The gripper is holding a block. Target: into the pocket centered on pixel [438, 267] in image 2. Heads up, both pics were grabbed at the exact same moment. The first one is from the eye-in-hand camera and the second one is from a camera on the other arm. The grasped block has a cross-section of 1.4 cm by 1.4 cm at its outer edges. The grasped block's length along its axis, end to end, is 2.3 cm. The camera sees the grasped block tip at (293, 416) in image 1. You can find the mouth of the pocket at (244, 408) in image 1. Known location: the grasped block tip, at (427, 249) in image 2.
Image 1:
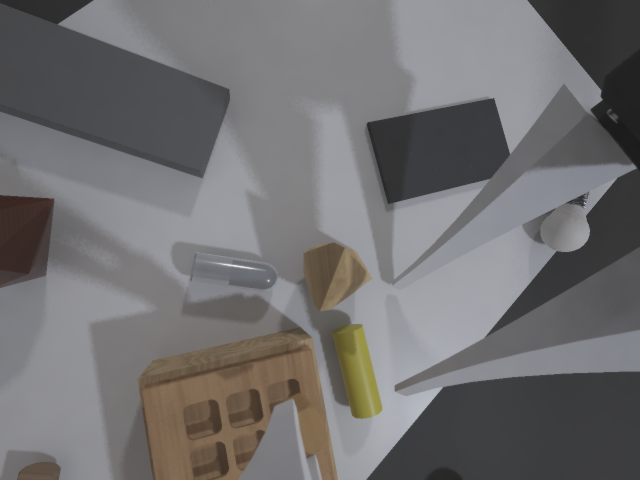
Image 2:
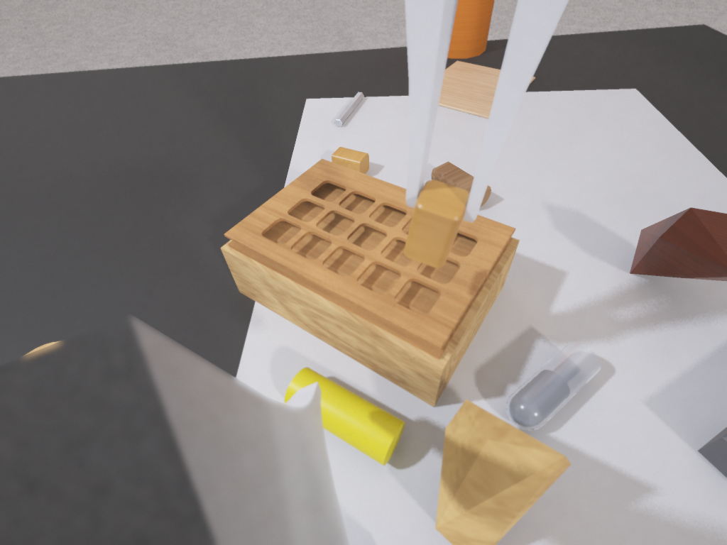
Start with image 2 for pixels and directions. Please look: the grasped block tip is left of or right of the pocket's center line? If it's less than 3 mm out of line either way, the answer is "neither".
left
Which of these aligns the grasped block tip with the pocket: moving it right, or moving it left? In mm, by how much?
right, 5 mm
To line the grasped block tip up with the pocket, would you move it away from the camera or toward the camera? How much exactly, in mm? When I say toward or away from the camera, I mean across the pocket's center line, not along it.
away, 17 mm
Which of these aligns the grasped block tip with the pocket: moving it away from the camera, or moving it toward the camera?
away
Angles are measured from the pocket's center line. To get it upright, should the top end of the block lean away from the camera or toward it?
away
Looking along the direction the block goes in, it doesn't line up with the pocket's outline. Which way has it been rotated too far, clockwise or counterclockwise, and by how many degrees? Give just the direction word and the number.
counterclockwise 12
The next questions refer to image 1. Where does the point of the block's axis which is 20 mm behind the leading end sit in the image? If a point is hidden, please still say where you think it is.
(301, 431)
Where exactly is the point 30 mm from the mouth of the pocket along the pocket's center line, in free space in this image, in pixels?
(247, 439)
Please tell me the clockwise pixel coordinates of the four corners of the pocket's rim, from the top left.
(224, 395), (258, 387), (264, 421), (230, 430)
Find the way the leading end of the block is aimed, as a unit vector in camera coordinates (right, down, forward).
[-0.17, 0.23, 0.96]
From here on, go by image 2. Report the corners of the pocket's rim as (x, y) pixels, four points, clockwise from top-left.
(431, 250), (463, 263), (447, 286), (414, 271)
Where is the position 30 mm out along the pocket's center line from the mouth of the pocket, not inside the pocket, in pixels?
(447, 210)
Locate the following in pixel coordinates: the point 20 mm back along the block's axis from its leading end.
(441, 205)
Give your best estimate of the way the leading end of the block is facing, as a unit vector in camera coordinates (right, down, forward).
[-0.08, 0.60, 0.79]
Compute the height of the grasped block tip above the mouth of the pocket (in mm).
27 mm
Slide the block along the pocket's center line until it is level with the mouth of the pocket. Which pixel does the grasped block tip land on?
(421, 298)
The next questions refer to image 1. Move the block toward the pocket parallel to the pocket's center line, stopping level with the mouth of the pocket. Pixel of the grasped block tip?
(284, 393)
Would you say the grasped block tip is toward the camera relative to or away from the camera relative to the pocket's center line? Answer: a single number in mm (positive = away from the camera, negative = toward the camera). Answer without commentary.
-1
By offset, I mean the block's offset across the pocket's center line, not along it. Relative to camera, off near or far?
Near
